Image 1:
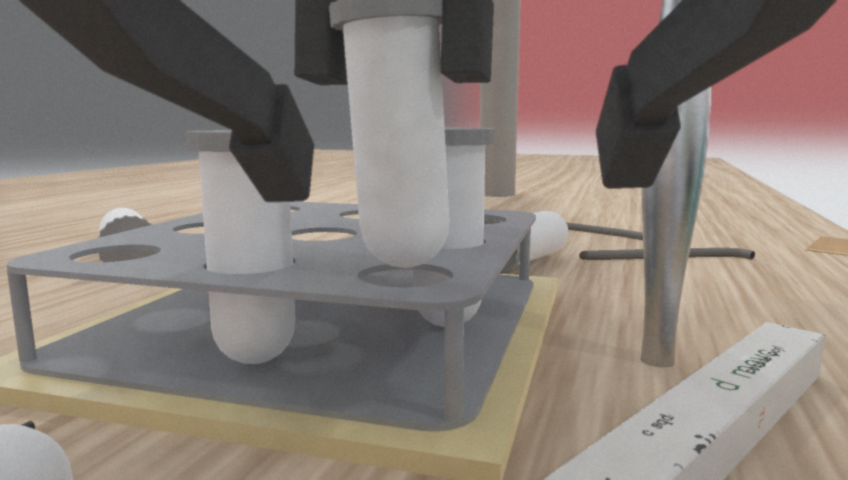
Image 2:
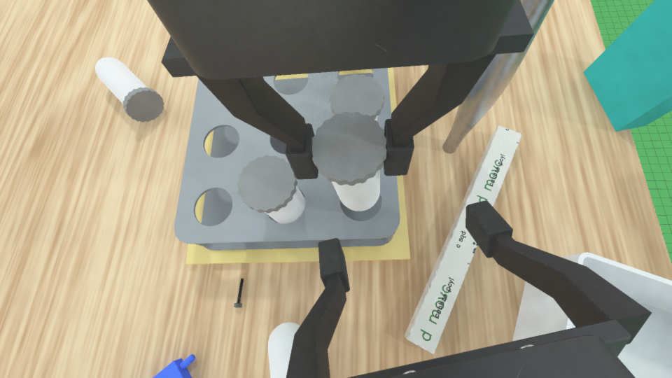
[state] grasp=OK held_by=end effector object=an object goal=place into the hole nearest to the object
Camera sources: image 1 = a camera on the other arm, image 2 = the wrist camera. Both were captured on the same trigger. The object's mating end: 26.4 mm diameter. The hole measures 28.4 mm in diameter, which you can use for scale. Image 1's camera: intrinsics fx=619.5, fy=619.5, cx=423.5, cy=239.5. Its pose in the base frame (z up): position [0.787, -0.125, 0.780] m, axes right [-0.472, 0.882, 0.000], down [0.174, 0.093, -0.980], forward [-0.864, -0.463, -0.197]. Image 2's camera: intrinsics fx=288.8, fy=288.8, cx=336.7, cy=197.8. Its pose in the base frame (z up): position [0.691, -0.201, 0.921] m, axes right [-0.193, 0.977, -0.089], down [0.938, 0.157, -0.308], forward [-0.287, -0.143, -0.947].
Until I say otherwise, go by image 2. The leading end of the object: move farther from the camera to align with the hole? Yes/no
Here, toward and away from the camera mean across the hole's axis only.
no
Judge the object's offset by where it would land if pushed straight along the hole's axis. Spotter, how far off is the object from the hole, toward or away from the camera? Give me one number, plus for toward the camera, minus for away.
-2 mm
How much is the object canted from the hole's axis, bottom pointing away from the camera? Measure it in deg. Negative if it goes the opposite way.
1
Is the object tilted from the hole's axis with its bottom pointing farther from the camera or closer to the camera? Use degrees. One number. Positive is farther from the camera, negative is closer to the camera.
1
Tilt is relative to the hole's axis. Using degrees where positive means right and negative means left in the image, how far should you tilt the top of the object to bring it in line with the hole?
3°
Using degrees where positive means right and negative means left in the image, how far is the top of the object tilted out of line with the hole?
-3°
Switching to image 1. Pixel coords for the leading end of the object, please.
(407, 265)
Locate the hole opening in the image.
(405, 274)
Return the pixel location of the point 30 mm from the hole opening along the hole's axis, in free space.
(404, 172)
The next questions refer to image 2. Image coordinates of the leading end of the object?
(360, 196)
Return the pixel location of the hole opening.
(360, 200)
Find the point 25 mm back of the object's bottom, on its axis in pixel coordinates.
(357, 183)
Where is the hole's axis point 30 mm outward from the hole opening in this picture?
(360, 185)
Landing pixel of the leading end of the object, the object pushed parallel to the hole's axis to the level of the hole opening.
(360, 197)
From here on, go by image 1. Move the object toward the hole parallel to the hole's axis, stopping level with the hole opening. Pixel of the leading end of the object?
(407, 272)
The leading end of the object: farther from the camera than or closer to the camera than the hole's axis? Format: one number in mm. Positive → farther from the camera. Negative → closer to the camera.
2
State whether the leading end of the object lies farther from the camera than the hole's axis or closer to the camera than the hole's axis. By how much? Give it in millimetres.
2 mm farther
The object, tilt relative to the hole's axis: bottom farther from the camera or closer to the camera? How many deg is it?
0 deg
